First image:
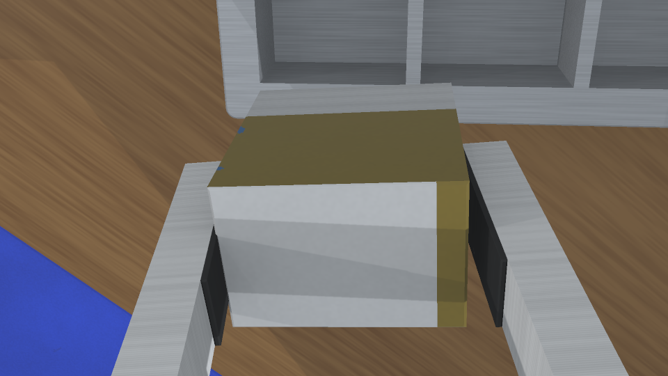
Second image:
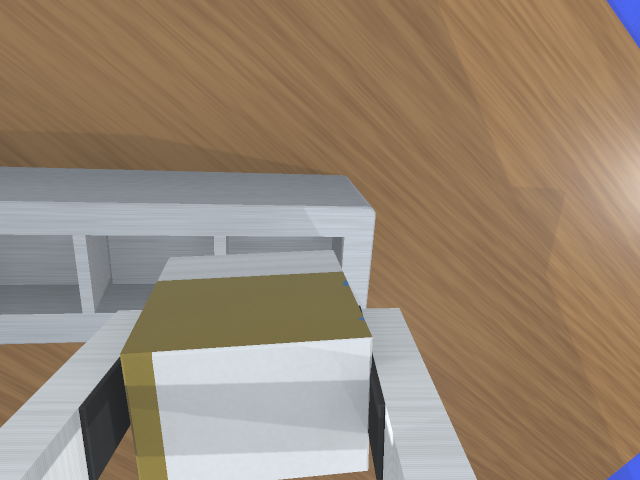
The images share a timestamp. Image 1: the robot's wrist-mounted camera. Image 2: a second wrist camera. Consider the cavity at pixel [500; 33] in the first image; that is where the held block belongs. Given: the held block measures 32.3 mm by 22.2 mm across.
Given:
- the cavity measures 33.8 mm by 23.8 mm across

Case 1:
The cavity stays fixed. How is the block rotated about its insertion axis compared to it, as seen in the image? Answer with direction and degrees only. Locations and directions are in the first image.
counterclockwise 3.2 degrees
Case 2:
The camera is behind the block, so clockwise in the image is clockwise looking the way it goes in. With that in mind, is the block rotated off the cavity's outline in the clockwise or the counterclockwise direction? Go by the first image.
It's rotated off in the counterclockwise direction.
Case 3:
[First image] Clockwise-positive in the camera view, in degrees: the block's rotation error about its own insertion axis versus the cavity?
-3.2°
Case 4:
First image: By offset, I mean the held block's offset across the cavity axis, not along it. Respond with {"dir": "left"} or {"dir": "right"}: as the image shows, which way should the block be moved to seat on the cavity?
{"dir": "right"}
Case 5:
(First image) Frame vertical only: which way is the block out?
Toward the bottom
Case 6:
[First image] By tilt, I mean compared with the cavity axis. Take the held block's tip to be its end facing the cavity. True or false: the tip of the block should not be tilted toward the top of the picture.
True
